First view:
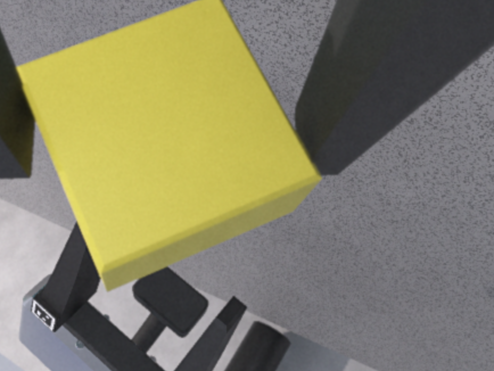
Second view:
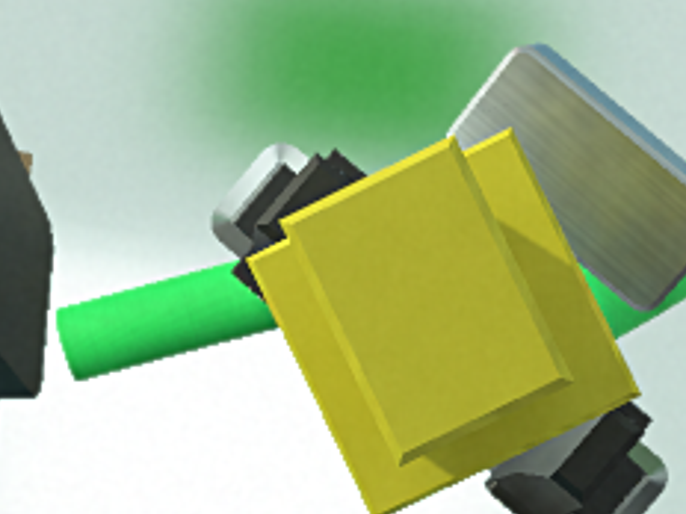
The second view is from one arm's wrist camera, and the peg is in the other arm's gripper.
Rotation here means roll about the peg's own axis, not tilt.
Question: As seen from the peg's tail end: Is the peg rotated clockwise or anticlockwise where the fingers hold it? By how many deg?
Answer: anticlockwise, 24°
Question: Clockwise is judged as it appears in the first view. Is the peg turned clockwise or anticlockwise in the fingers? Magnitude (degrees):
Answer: anticlockwise, 24°
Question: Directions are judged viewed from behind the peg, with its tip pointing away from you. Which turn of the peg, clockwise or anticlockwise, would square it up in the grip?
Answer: clockwise
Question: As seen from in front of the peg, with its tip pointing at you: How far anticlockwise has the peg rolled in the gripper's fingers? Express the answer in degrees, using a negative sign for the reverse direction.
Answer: -24
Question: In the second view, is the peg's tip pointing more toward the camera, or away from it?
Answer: toward
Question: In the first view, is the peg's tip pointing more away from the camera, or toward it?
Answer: away
